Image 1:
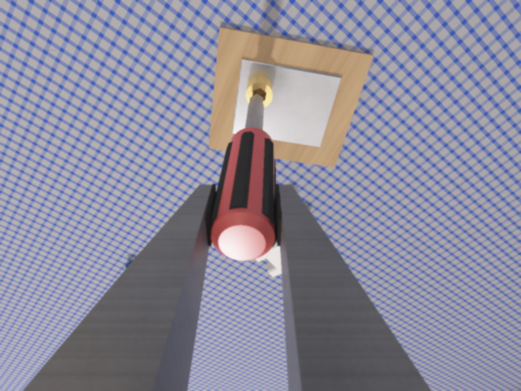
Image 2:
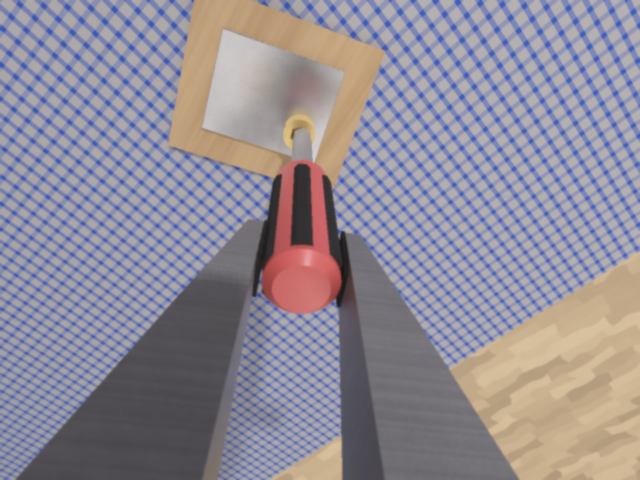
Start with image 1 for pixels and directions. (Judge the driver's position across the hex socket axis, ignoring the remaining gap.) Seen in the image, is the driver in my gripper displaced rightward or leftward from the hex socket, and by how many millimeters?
Leftward, 1 mm

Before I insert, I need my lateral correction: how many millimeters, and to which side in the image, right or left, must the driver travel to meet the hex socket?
1 mm, right

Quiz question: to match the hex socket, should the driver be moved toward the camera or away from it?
Toward it

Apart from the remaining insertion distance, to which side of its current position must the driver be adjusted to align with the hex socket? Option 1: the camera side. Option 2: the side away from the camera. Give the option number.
1

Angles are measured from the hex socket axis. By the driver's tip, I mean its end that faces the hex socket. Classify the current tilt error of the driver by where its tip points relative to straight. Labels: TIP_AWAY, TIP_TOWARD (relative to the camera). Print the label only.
TIP_AWAY

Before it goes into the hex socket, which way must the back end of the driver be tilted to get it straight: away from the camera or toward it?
The back end must be tilted 2° away from the camera.

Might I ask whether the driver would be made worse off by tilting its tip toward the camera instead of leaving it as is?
No

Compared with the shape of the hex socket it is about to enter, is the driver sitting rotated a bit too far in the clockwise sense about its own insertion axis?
No

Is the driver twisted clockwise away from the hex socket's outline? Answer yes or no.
No

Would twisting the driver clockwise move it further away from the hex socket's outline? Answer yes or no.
No
